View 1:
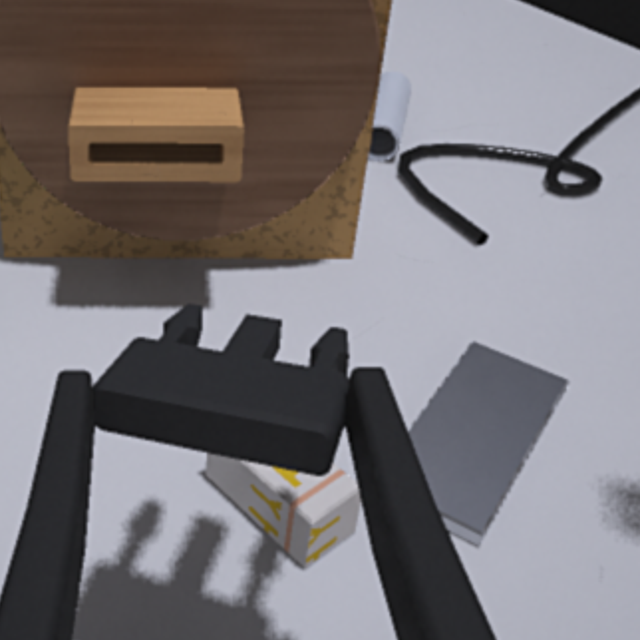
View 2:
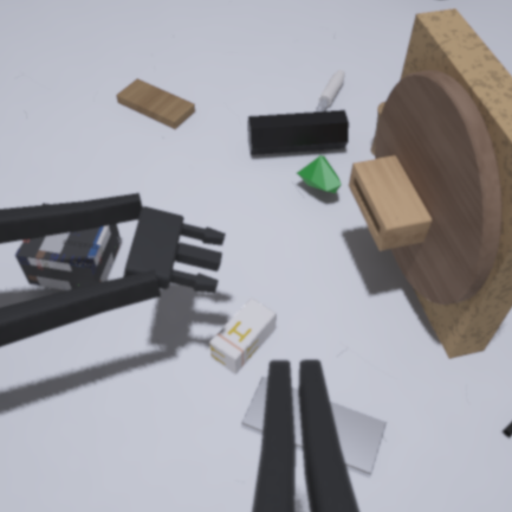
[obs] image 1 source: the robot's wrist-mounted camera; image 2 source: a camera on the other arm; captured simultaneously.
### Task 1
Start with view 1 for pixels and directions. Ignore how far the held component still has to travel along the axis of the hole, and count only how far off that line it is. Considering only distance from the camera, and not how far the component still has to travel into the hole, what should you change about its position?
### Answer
Move it farther from the camera

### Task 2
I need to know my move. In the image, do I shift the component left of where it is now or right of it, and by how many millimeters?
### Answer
Left of it, 20.4 mm

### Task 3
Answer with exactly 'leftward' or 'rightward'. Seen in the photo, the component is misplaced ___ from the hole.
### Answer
rightward

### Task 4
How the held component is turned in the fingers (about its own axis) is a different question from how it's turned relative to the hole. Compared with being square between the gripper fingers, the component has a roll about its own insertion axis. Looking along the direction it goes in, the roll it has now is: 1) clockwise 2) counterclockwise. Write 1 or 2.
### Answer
1

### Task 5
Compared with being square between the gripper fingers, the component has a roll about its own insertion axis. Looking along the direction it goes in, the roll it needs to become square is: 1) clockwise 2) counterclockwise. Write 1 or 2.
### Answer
2

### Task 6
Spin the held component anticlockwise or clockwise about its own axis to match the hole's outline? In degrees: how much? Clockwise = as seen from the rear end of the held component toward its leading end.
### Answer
Clockwise, 1°

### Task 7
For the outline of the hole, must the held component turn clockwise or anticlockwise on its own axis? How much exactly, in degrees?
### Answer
Clockwise, 1°

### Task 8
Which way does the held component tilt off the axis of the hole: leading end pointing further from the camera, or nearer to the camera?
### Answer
Further

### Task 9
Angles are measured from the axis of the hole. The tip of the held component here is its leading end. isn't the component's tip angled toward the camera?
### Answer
no
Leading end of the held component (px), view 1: (263, 330)
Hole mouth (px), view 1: (155, 154)
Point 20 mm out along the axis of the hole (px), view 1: (155, 196)
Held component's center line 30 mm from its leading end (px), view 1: (219, 406)
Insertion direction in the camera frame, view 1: [0.01, -0.58, 0.82]
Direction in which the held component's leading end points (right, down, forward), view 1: [0.33, -0.32, 0.89]
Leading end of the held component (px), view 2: (220, 262)
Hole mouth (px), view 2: (366, 205)
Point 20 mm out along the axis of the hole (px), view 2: (325, 213)
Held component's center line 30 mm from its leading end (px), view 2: (150, 245)
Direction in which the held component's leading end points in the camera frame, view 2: [0.96, 0.23, 0.15]
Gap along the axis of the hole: 73.9 mm
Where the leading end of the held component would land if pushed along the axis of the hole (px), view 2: (383, 230)
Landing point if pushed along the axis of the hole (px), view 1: (236, 137)
